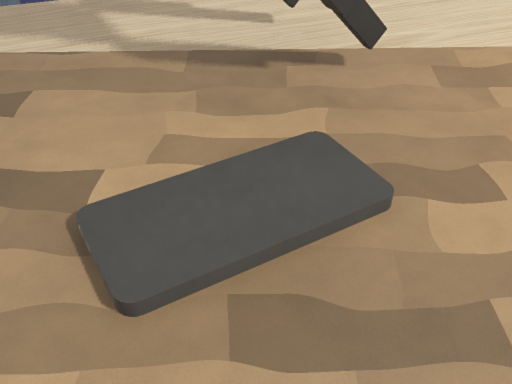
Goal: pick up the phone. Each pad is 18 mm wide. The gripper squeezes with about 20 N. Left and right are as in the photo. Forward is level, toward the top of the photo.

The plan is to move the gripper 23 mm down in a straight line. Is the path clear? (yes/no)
no
